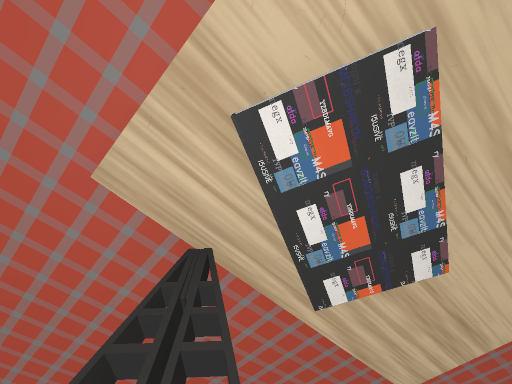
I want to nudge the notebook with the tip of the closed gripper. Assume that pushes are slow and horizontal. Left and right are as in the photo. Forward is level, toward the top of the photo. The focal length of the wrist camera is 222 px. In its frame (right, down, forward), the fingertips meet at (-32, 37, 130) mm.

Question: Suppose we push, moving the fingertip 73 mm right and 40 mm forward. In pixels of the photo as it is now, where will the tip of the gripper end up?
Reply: (336, 191)

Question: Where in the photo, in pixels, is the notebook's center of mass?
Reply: (354, 203)

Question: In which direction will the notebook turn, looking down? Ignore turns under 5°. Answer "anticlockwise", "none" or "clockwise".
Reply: clockwise

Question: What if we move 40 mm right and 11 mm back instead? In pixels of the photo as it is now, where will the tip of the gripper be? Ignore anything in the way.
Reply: (269, 269)

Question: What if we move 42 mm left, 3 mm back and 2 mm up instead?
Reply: (127, 263)
